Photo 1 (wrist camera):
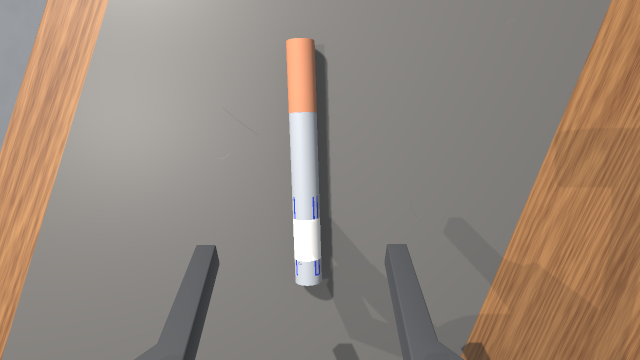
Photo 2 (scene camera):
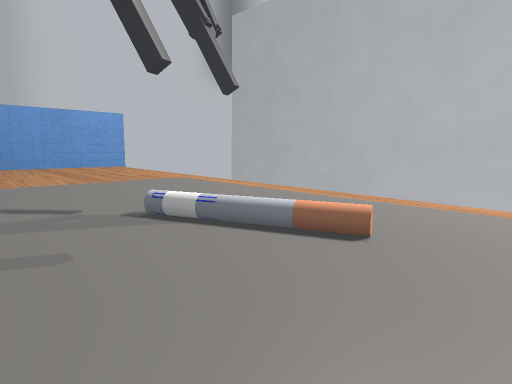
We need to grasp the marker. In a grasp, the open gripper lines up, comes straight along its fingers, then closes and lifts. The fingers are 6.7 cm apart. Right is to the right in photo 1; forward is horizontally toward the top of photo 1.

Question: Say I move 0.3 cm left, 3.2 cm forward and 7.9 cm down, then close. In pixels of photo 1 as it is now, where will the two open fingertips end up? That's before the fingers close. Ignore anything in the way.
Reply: [243, 162] and [357, 162]

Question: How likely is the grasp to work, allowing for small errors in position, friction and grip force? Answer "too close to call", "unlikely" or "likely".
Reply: likely
